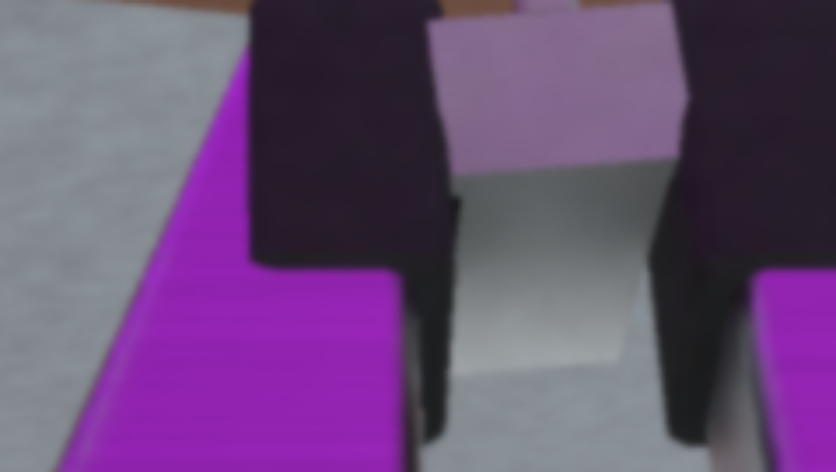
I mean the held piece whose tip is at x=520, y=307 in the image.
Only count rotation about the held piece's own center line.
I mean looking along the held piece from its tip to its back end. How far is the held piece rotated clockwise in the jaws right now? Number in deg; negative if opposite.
5

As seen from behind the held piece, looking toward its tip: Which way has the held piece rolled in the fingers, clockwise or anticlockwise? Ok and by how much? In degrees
anticlockwise, 5°

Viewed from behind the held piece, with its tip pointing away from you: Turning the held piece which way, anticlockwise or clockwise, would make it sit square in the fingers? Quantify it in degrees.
clockwise, 5°

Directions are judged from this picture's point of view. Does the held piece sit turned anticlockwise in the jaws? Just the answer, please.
yes
